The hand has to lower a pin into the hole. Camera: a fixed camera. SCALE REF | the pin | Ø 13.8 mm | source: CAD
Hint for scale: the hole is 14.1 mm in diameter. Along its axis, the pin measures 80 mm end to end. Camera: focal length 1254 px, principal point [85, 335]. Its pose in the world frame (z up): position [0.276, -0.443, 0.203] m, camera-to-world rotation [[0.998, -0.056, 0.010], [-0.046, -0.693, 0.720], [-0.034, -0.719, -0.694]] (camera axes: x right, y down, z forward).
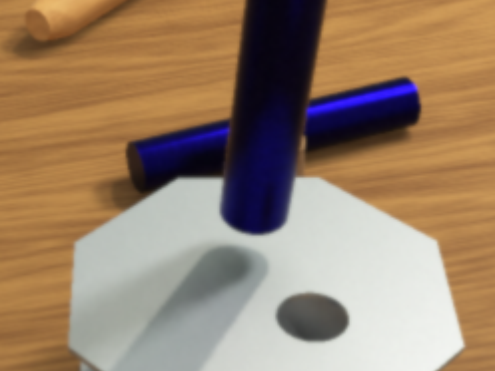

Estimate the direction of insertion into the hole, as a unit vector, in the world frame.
[0.00, 0.00, -1.00]
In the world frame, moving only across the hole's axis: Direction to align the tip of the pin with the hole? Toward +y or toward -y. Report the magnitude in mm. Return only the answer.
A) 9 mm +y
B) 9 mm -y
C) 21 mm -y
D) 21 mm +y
C
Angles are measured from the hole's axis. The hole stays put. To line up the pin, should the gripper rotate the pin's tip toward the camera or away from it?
Rotate the tip 4.0° toward the camera.
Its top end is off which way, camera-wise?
Toward the camera.
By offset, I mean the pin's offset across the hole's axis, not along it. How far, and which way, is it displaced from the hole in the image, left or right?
13 mm left
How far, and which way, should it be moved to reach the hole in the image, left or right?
13 mm right
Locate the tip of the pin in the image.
[253, 211]
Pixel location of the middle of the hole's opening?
[312, 316]
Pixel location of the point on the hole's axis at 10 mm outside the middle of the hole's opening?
[317, 278]
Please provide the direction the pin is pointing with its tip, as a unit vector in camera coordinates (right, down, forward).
[-0.01, 0.66, 0.75]
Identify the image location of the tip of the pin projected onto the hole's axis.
[317, 279]
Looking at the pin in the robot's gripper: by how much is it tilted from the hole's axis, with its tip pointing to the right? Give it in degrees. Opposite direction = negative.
-3.3
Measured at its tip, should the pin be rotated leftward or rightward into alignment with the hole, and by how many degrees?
Rightward, 3.3°
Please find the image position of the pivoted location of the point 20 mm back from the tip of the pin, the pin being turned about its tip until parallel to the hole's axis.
[260, 127]
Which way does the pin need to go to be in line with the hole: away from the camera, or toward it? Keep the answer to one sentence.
It needs to go toward the camera.
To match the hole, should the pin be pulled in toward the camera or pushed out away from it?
Pulled in
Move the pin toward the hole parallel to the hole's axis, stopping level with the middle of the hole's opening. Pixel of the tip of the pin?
[251, 248]
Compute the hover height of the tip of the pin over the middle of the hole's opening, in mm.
10
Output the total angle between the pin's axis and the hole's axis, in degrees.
5.2
